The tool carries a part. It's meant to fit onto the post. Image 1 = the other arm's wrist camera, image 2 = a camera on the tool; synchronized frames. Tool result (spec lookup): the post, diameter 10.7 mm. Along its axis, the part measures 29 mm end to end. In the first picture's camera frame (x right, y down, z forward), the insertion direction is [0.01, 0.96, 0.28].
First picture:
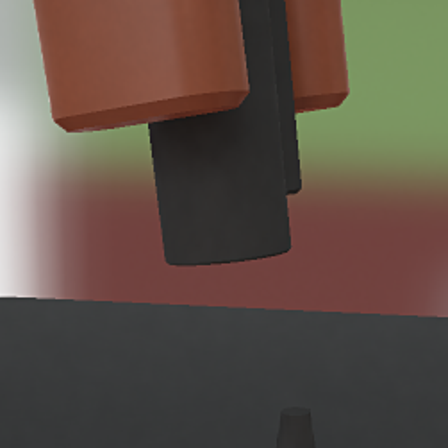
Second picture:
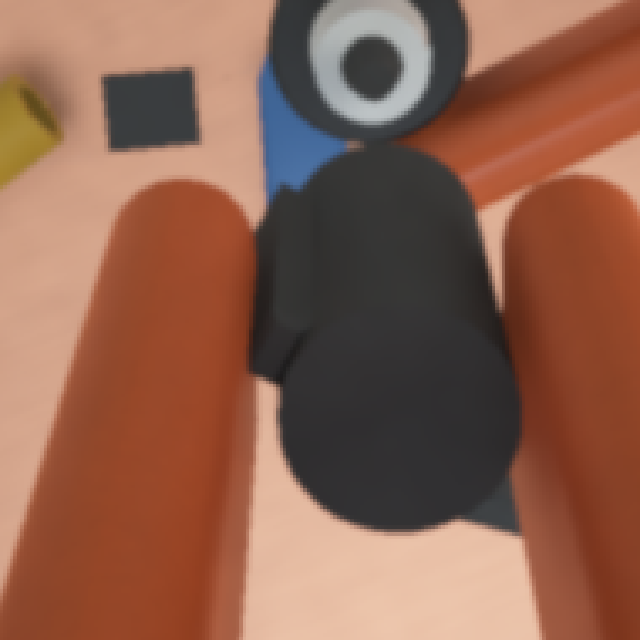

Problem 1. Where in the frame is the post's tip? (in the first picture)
x=295, y=411
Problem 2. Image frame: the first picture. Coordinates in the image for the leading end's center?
x=228, y=256
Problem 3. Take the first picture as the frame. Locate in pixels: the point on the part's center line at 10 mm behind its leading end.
x=218, y=162
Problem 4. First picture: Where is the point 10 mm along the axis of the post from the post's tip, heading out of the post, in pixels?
x=295, y=322
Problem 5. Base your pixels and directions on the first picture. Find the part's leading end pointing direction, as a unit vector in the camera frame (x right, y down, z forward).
[0.10, 0.97, 0.24]
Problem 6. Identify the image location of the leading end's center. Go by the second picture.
x=383, y=234
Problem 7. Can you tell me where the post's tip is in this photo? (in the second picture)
x=374, y=82
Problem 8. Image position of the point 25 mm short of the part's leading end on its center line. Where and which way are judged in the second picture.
x=397, y=390
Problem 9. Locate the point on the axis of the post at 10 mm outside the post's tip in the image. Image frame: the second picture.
x=377, y=106
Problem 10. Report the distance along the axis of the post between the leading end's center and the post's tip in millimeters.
16.6 mm
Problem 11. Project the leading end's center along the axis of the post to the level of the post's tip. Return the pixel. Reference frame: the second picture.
x=377, y=180
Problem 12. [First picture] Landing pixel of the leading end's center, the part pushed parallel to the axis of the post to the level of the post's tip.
x=231, y=402
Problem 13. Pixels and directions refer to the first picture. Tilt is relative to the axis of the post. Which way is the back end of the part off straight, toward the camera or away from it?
Away from the camera, by 2°.
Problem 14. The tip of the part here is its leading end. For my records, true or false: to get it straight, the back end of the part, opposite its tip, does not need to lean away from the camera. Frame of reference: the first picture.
True
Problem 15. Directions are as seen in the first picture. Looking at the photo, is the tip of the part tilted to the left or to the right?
To the right.
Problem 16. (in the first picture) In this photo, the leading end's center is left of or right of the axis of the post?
left
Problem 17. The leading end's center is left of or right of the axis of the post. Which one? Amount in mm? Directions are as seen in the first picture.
left, 7.2 mm
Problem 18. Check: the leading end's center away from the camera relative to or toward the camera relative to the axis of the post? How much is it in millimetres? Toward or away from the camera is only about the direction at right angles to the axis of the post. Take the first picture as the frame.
away, 3.5 mm
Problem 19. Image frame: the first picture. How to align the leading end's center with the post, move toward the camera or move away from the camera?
toward
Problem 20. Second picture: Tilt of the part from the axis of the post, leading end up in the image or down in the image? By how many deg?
up, 6 degrees
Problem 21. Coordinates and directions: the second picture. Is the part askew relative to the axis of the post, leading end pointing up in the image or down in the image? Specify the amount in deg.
up, 6 degrees
